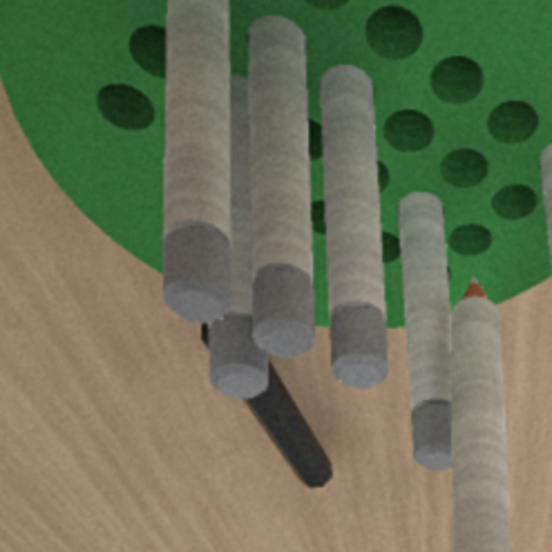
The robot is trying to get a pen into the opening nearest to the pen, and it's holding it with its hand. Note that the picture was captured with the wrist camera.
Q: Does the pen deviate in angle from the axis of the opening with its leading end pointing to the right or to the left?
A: right

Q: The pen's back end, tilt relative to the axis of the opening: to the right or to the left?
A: left

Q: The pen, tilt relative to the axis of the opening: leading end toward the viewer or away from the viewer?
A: away

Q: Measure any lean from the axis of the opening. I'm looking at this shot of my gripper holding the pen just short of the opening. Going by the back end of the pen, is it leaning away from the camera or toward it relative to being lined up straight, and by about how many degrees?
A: Toward the camera, 15°

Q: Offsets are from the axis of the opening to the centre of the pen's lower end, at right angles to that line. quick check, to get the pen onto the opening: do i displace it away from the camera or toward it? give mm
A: toward the camera, 0.8 mm

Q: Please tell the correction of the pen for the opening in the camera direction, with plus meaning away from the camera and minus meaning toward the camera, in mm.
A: -0.8 mm
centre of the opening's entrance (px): [464, 168]
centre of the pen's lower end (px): [474, 279]
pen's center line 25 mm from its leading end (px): [477, 385]
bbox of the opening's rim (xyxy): [439, 148, 488, 187]
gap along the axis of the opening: 21.7 mm
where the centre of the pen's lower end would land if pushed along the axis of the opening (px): [464, 172]
